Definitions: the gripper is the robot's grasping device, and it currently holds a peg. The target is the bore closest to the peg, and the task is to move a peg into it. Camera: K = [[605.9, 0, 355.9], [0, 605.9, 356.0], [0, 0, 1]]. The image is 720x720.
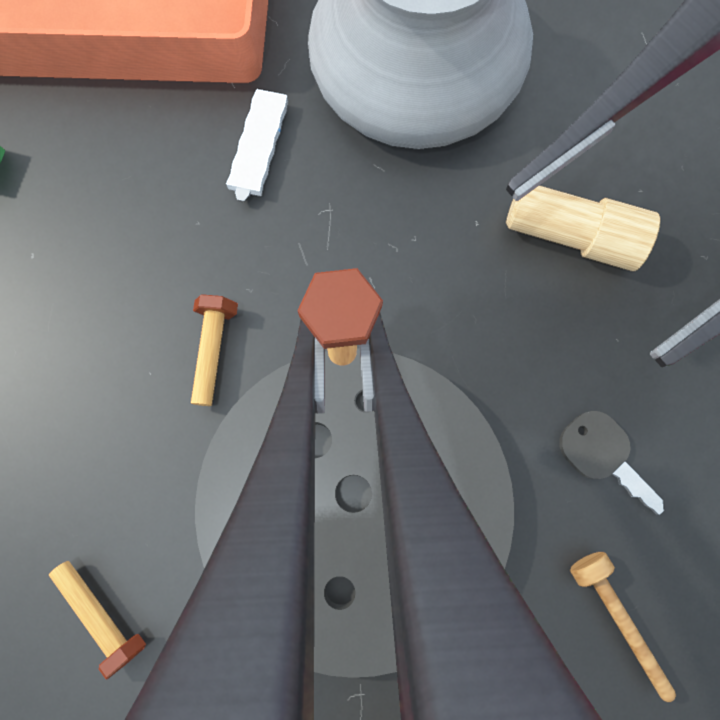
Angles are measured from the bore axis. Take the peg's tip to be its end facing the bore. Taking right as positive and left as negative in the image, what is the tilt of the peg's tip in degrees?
-2°
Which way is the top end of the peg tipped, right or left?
It's tipped right.
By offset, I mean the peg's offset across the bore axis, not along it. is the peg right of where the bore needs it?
no
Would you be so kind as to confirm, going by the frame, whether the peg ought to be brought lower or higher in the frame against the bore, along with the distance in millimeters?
Lower, 4 mm
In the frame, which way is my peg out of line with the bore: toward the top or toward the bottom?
top
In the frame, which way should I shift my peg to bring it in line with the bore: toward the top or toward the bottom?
bottom
